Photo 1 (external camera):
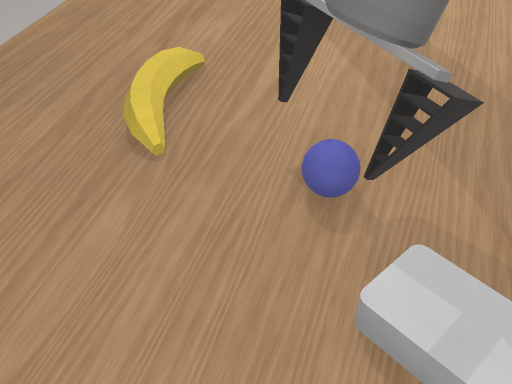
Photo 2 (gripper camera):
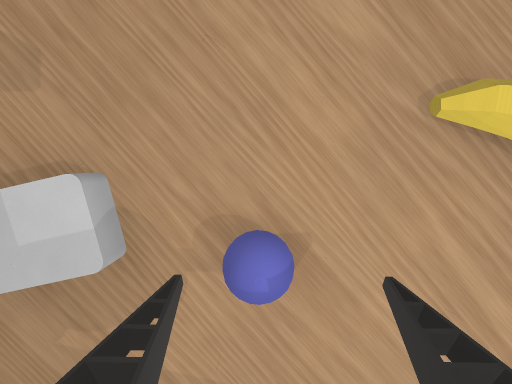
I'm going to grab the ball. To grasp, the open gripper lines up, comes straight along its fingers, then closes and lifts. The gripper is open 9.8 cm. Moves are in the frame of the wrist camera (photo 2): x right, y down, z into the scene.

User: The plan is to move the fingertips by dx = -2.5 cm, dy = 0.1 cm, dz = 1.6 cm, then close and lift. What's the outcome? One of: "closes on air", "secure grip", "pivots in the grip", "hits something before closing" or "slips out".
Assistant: secure grip

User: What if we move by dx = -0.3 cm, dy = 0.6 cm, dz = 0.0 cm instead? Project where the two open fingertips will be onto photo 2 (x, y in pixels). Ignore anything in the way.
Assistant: [175, 292] and [376, 294]

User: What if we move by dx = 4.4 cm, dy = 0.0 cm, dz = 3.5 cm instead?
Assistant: [268, 261] and [428, 262]
